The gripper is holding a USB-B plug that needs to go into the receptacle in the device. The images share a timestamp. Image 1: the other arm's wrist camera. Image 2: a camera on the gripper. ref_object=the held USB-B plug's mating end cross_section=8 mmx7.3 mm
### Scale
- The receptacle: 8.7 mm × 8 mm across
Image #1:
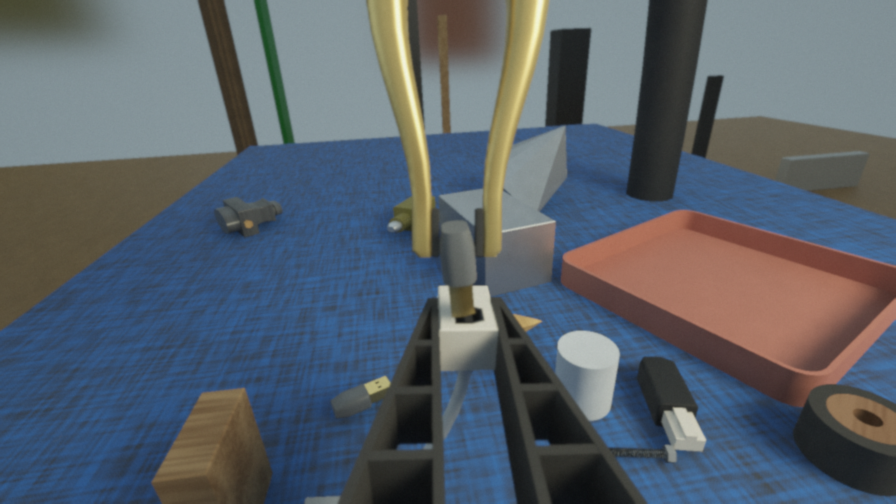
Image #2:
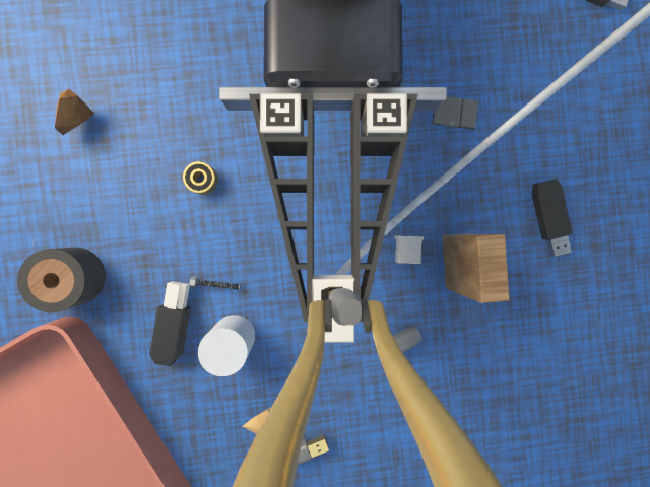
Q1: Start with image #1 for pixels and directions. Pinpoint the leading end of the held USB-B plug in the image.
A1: (462, 309)
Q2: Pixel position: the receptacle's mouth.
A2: (468, 314)
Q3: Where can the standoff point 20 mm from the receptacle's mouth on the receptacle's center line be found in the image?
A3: (471, 258)
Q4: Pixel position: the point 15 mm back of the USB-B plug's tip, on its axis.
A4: (458, 269)
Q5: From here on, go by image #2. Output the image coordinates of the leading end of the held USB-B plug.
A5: (337, 298)
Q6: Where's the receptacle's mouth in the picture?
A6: (332, 298)
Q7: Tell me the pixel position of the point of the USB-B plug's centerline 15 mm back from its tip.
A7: (343, 304)
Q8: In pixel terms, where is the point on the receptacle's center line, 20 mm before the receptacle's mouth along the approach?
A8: (333, 309)
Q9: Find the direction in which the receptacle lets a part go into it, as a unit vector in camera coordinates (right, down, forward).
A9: [0.00, -0.02, 1.00]
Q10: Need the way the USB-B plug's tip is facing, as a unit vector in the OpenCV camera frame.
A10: [-0.11, 0.02, 0.99]
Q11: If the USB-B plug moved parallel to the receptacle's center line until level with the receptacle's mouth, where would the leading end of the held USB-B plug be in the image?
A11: (337, 297)
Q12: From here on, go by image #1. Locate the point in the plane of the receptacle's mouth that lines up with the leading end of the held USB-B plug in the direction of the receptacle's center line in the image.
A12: (462, 315)
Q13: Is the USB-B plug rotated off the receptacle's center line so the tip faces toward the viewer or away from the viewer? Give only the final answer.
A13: Away
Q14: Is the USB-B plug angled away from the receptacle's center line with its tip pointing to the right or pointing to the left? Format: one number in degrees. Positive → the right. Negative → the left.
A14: 6.1
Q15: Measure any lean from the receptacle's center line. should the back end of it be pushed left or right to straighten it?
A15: right
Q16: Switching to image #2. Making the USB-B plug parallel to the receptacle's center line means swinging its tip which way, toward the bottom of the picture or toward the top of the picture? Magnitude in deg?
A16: 2.7° up
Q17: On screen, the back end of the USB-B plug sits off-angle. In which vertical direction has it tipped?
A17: Up
